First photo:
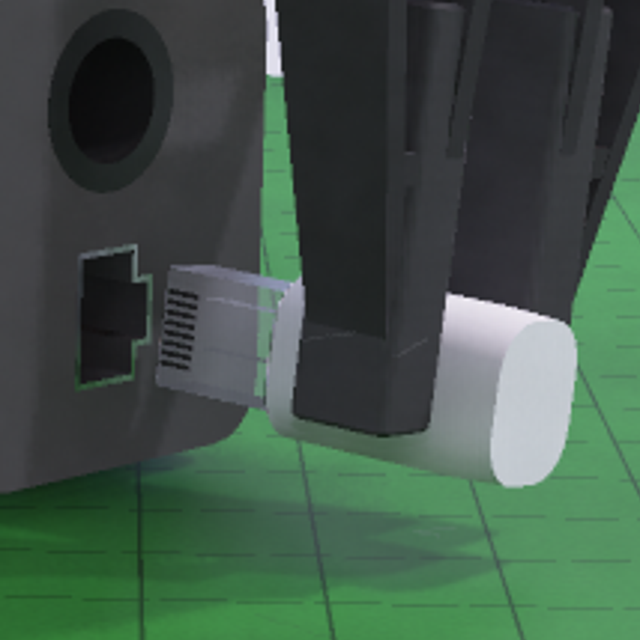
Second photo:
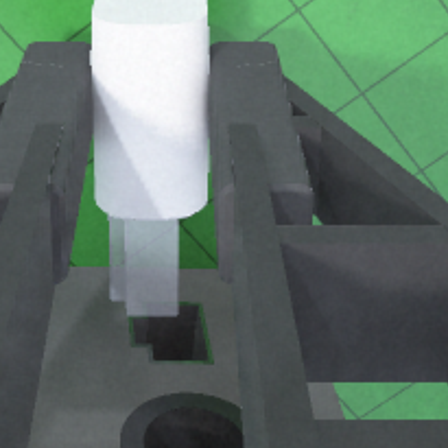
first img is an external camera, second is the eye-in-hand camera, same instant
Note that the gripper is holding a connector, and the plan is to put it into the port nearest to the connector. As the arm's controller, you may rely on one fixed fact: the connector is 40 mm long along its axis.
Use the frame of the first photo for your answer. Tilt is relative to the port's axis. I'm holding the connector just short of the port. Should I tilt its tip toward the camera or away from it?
Away from the camera.
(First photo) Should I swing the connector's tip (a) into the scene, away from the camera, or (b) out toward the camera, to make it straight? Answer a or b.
a
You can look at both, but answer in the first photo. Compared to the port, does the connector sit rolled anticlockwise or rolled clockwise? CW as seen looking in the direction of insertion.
clockwise
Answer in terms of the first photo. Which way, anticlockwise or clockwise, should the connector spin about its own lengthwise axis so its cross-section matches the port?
anticlockwise
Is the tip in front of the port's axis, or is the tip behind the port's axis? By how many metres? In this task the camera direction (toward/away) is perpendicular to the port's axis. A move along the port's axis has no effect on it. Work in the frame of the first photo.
0.0037 m behind
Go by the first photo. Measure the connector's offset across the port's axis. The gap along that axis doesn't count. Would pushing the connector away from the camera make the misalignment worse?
Yes
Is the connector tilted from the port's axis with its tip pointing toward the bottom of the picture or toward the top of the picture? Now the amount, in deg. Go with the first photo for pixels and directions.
1 degree up
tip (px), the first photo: (180, 324)
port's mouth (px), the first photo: (106, 317)
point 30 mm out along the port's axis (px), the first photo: (345, 366)
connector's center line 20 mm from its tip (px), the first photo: (351, 362)
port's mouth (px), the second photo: (176, 331)
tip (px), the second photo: (152, 291)
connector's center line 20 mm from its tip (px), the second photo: (151, 156)
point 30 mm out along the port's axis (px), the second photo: (198, 135)
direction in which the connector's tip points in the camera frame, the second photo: [0.00, 0.94, 0.35]
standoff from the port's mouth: 0.0063 m
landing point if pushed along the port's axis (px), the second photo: (149, 330)
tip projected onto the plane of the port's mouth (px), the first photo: (132, 314)
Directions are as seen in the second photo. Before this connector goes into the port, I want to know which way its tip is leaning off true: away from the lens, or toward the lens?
Toward the lens
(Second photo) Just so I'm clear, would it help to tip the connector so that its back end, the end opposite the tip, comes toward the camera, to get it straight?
Yes
